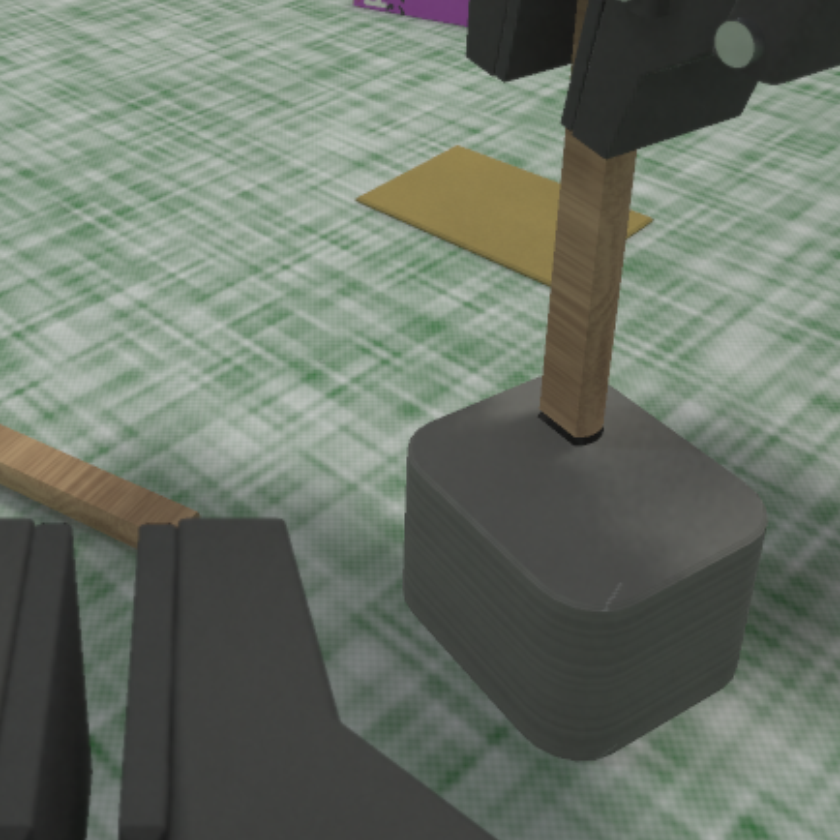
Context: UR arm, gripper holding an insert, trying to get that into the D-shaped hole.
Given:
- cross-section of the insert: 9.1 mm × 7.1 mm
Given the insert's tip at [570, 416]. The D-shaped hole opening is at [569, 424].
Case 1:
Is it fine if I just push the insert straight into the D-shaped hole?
Yes. It's lined up and straight, so guide it straight in.
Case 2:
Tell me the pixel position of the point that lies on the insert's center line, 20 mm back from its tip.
[583, 300]
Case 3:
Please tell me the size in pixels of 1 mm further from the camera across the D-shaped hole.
4.3
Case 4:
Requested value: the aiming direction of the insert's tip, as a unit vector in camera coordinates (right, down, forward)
[0.04, 0.89, 0.46]
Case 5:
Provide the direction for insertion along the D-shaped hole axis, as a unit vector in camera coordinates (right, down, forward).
[0.04, 0.89, 0.46]
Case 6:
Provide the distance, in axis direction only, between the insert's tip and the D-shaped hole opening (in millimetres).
1
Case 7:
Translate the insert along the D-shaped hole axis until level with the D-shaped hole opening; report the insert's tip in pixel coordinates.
[569, 424]
